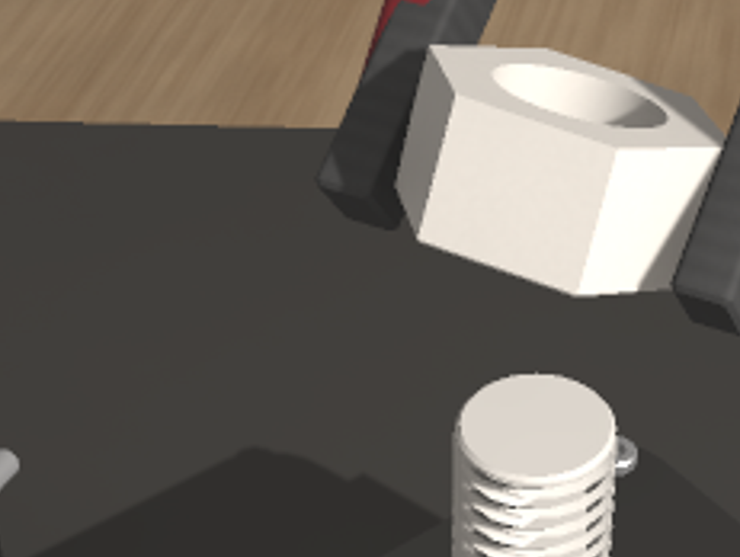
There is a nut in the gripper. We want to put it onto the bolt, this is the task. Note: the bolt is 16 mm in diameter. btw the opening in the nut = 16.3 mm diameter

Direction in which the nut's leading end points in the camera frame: [-0.27, 0.95, 0.17]
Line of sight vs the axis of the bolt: 48°
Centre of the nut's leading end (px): [541, 236]
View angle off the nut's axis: 72°
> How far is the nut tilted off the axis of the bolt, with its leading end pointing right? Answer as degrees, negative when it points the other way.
-13
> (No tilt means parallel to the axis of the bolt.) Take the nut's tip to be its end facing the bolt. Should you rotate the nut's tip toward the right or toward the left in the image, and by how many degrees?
Toward the right, 13°
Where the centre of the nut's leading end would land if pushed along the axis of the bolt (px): [534, 432]
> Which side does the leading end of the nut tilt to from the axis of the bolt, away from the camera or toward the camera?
Toward
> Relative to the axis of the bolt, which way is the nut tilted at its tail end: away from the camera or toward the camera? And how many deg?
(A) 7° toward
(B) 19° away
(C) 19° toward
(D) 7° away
B
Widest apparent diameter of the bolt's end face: 151 px
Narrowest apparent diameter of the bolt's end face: 102 px
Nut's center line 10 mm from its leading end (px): [569, 133]
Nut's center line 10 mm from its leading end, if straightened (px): [545, 146]
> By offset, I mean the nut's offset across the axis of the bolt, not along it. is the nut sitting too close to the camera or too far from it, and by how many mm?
too close to the camera, 1.2 mm
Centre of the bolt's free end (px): [536, 423]
